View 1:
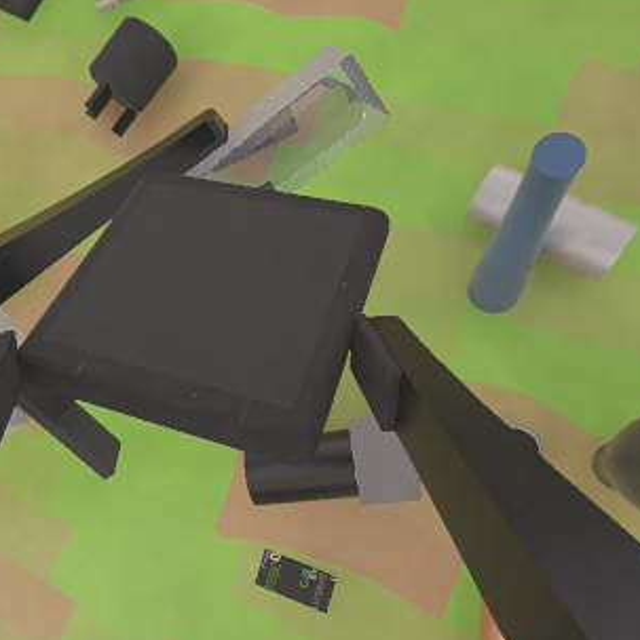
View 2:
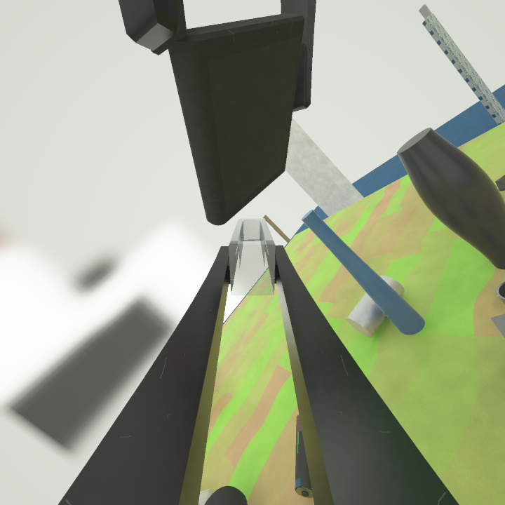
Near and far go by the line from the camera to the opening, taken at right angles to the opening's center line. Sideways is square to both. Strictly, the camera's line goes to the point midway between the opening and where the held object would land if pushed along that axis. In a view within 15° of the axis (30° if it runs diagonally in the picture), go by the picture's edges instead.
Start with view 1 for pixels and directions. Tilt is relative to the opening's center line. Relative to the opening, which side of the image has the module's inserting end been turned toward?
Right
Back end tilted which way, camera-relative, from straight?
Away from the camera.
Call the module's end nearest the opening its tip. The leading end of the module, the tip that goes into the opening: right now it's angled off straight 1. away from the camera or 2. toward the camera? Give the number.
2
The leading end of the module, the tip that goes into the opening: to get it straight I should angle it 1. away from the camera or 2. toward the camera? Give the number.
1
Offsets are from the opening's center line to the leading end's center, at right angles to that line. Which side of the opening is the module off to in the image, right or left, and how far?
Left, 3.1 mm
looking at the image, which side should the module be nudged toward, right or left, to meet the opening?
right
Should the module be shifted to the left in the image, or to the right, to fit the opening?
It should be shifted to the right.
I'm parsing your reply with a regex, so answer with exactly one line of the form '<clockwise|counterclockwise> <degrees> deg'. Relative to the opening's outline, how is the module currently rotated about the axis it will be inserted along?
clockwise 36.6 deg
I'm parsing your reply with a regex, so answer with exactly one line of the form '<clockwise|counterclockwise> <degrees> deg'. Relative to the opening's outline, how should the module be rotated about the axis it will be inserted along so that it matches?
counterclockwise 36.6 deg
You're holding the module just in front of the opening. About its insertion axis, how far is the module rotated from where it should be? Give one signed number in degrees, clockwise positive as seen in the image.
+36.6°
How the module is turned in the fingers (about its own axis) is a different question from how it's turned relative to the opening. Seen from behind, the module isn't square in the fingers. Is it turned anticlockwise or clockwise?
anticlockwise
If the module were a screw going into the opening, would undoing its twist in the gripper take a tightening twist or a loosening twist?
It would take a tightening twist of 4.6 degrees.
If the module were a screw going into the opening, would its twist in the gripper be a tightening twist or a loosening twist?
It would be a loosening twist of 4.6 degrees.
